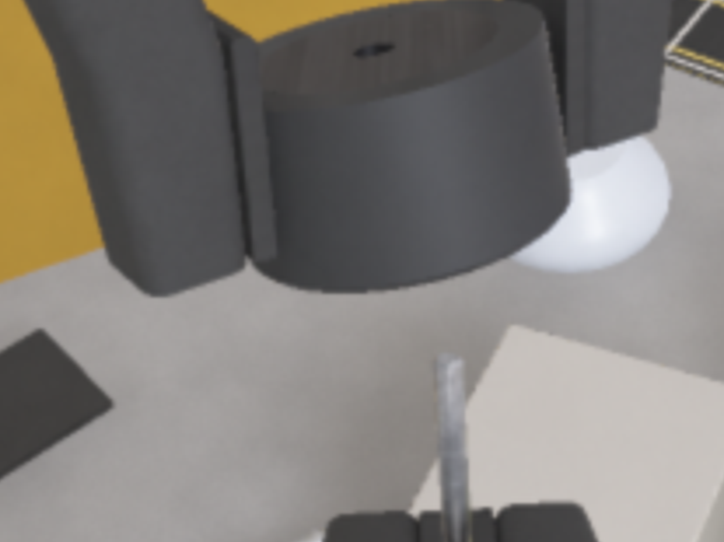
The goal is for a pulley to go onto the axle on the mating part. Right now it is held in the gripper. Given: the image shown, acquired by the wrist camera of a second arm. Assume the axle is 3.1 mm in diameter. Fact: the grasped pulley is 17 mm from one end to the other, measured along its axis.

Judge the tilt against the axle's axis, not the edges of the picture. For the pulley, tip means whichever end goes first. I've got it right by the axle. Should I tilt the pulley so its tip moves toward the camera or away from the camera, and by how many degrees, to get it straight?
Tip away from the camera, 6°
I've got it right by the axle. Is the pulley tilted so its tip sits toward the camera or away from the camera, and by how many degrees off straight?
Tip toward the camera, 6°
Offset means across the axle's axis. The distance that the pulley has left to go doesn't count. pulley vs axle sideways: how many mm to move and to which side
2.7 mm, right
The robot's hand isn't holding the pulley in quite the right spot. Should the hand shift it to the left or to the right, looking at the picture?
It should shift it to the right.
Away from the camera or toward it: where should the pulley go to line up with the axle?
Away from it
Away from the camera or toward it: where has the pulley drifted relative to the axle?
Toward it
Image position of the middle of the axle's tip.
[447, 357]
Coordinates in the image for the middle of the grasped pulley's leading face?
[411, 227]
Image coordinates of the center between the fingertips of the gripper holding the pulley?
[398, 187]
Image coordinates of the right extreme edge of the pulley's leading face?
[573, 196]
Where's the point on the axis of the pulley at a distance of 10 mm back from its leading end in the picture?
[389, 125]
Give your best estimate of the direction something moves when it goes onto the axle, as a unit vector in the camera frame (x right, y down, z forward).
[0.04, 0.82, 0.57]
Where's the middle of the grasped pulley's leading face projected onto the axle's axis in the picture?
[439, 217]
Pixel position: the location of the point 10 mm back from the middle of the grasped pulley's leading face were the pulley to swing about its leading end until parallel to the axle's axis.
[404, 127]
